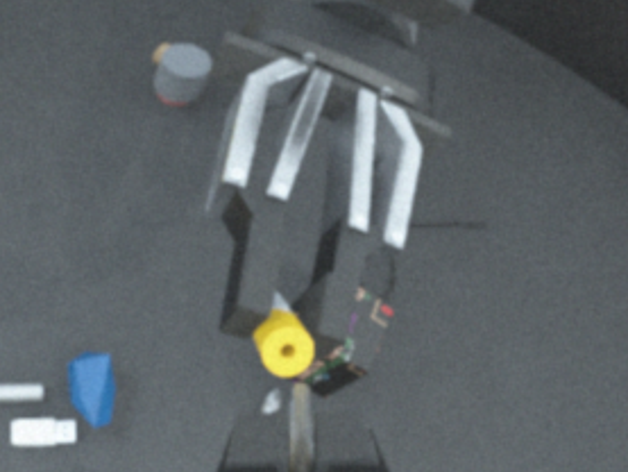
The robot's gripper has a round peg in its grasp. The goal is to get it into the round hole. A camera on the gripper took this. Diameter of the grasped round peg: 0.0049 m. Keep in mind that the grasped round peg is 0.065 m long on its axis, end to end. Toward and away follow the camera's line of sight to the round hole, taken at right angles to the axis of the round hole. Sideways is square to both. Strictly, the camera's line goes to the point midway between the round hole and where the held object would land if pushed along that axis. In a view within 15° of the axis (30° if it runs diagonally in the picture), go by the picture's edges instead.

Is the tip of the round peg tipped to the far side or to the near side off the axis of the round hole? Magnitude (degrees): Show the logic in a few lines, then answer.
Tip at [300, 391]
30 mm back along its center line: [301, 432]
If it were straight, that would be at [325, 439]
The difference has a component of 15.8 px to the near side
At about 3.62 px/mm, that's 15.8 / 3.62 = 4.4 mm
Its rear end leans asin(4.4 / 30) = 8° that way, so its tip points to the far side
Answer: far side, 8 degrees
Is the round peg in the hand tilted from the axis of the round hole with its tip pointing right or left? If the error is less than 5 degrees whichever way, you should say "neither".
right
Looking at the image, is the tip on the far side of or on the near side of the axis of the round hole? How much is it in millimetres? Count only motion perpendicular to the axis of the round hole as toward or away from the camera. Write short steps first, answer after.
Tip at [300, 391], round hole at [288, 351]
Gap along the axis ≈ 18.1 mm
Pushed straight in, it lands at [289, 368]
Its miss has a component of 15.3 px to the far side
Scale that way ≈ 2.99 px/mm
Offset = 15.3 / 2.99 = 5.1 mm
Answer: far side, 5.1 mm
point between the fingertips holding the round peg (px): [302, 465]
